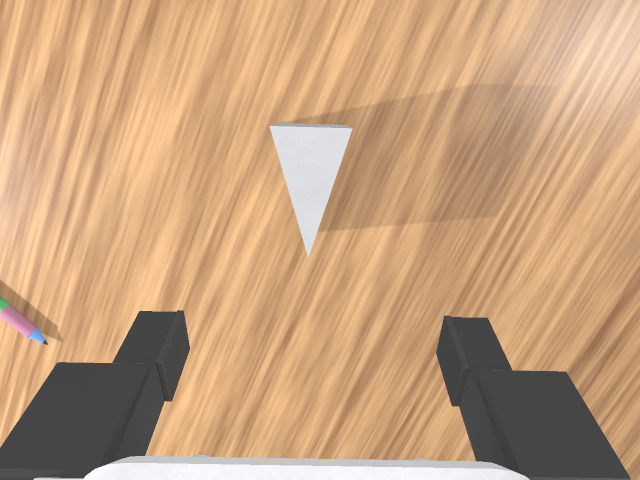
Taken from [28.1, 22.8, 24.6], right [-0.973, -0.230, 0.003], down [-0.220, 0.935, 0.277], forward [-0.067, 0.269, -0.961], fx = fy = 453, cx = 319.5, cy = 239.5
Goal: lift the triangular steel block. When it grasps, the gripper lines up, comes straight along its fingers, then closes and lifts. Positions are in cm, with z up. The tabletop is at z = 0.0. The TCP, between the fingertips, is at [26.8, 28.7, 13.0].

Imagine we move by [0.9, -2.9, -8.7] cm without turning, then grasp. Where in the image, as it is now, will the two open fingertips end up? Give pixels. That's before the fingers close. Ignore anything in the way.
[232, 176] and [390, 179]

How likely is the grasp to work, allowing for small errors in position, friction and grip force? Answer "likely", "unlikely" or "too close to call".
too close to call

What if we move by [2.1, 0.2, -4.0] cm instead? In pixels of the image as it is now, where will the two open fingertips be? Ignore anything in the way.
[160, 272] and [354, 276]

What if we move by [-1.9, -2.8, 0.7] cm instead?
[272, 258] and [551, 264]
